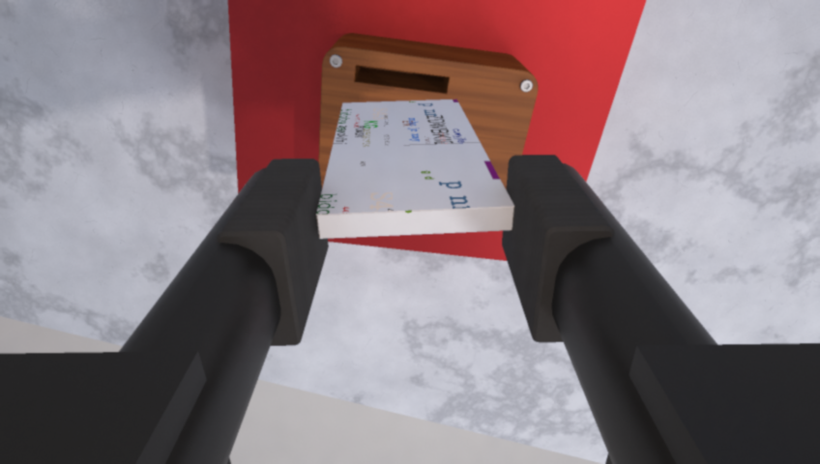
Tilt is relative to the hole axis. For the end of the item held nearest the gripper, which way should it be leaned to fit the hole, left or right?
left
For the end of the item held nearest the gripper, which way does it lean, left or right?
right
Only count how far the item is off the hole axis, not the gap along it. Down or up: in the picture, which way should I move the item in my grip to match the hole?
down
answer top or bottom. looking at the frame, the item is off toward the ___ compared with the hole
top
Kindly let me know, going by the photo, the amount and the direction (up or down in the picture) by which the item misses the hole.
Up, 0.7 mm
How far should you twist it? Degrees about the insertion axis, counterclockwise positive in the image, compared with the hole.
-8.1
